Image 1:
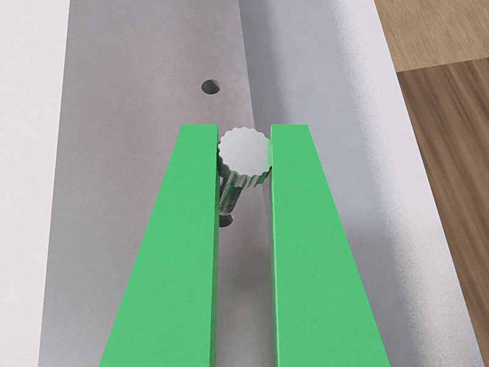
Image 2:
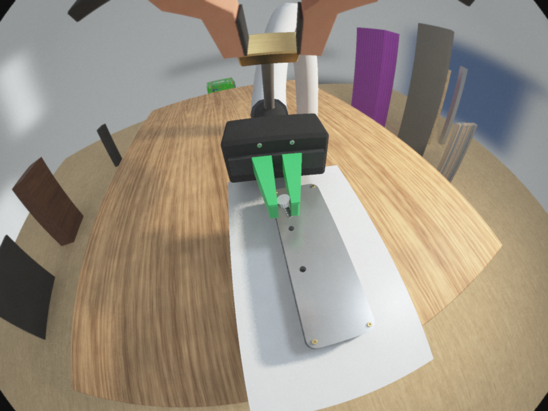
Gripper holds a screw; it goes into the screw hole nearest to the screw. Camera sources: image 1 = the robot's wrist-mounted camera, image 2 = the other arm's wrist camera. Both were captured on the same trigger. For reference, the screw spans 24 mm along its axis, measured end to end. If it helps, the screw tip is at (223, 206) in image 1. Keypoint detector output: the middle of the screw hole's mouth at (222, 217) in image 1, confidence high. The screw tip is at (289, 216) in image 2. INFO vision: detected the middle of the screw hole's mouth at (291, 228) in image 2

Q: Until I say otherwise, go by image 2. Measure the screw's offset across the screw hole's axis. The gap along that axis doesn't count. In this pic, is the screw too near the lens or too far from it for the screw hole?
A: Too far

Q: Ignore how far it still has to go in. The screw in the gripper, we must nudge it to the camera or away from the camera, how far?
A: To the camera, 4.1 mm.

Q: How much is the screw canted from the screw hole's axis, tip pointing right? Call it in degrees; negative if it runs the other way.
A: 14

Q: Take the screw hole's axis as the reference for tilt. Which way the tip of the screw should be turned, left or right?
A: It should be turned to the left.

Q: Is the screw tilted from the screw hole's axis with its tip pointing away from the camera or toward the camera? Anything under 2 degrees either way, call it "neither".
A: neither
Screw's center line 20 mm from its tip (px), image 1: (242, 161)
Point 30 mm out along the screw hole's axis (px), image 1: (217, 150)
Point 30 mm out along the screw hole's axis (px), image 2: (291, 207)
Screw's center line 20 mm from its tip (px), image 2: (284, 202)
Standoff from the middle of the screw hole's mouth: 13.0 mm
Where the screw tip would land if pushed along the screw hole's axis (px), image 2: (289, 225)
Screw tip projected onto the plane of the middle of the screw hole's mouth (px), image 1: (224, 231)
